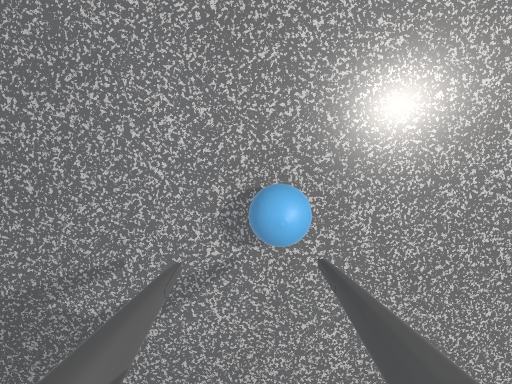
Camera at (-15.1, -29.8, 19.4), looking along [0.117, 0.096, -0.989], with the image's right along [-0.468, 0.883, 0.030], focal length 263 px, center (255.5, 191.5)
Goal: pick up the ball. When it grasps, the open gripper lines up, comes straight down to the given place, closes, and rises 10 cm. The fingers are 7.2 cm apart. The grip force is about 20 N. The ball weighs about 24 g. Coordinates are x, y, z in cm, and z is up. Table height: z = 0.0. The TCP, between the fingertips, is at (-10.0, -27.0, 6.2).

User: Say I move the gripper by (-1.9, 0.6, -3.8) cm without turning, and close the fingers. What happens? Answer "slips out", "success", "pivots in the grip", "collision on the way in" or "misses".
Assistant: success
